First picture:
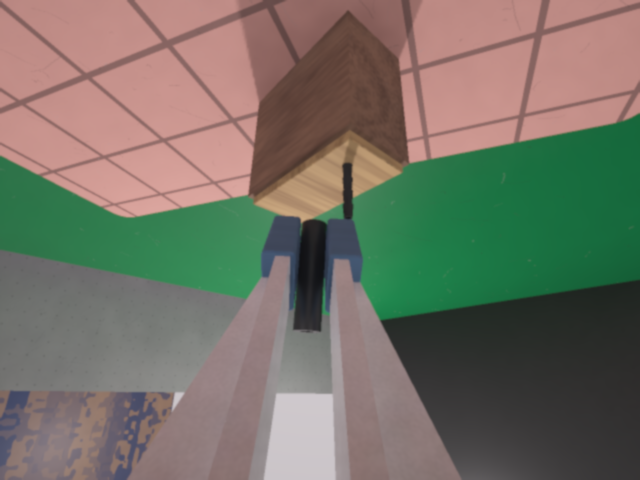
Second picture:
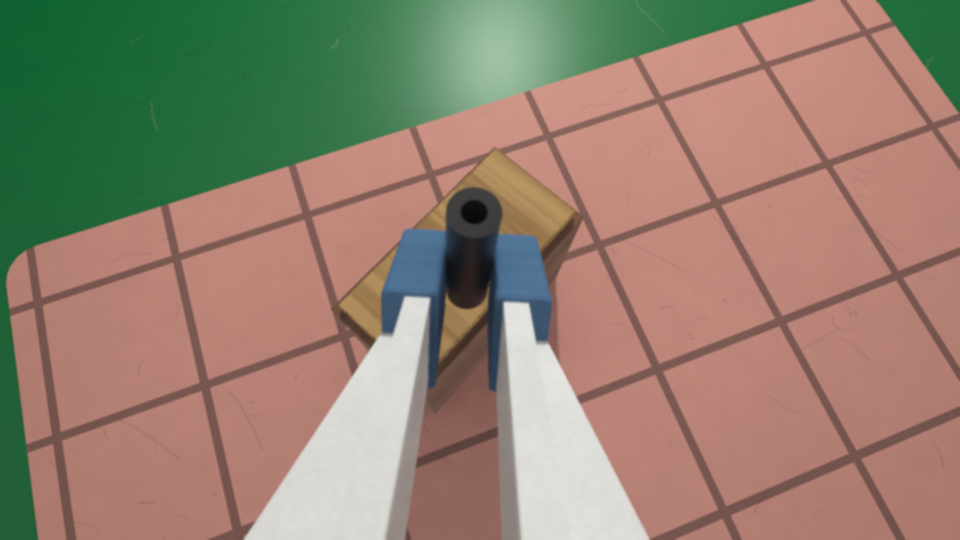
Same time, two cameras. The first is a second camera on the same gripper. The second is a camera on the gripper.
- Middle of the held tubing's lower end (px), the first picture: (314, 223)
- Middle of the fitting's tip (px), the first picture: (348, 218)
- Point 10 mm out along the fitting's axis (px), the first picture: (348, 242)
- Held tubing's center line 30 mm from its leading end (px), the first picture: (308, 304)
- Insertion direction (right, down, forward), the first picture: [0.02, -0.92, 0.40]
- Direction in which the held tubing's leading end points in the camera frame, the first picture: [0.06, -0.94, 0.35]
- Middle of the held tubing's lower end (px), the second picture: (466, 289)
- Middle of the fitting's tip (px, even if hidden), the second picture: (413, 297)
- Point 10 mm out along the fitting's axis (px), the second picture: (408, 285)
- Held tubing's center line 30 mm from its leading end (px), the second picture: (472, 234)
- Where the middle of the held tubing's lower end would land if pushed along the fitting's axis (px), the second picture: (466, 292)
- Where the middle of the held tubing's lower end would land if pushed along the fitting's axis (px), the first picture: (314, 219)
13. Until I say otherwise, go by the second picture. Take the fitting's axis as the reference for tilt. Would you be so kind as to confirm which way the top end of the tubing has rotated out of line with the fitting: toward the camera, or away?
Away
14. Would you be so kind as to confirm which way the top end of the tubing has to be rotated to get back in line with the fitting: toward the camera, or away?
Toward
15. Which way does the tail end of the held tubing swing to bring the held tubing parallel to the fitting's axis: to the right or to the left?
Left
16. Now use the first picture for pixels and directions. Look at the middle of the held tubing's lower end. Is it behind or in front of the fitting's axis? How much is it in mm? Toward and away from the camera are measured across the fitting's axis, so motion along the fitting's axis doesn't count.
Behind, 1.1 mm
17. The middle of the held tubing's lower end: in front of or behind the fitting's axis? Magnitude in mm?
Behind, 1.1 mm
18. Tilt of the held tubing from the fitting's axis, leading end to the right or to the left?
Right
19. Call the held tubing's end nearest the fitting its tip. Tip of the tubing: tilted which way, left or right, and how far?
2° to the right
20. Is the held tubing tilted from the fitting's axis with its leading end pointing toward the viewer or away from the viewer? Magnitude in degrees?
Toward, 3°
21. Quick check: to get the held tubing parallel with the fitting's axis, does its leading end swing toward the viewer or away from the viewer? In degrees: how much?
Away, 3°
